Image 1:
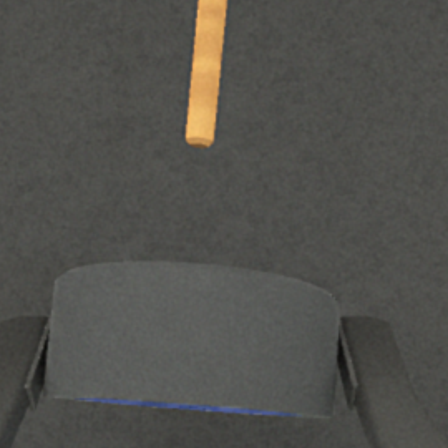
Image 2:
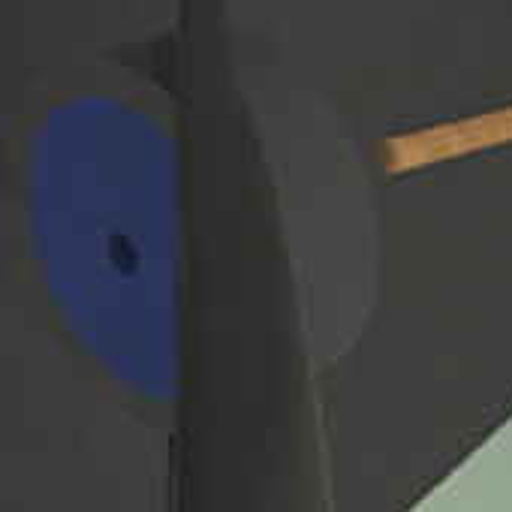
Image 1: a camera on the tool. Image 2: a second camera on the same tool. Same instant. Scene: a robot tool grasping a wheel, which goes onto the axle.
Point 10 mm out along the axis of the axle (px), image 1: (192, 214)
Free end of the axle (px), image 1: (199, 145)
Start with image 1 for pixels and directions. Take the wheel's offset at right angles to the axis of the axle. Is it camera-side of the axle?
No.
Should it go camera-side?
Yes.
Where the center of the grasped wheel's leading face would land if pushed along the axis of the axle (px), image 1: (211, 149)
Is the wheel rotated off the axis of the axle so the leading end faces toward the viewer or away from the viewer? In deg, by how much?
Away, 9 deg
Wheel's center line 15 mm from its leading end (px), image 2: (135, 248)
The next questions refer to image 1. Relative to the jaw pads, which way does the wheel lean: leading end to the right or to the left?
Right
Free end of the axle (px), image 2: (384, 158)
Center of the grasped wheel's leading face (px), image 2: (236, 203)
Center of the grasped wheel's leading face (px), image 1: (198, 294)
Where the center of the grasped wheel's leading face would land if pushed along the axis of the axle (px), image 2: (373, 166)
